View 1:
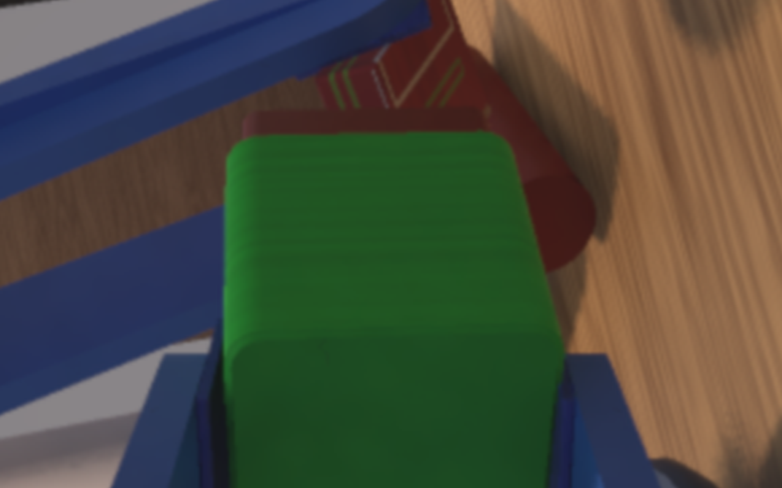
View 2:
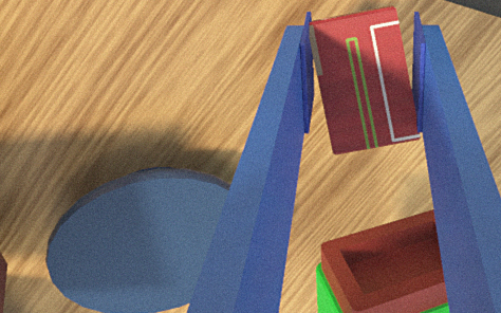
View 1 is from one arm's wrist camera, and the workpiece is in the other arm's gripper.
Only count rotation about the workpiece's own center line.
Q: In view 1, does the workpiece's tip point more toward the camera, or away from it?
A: toward
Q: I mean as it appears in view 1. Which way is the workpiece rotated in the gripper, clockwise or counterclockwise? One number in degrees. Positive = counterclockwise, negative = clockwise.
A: 2
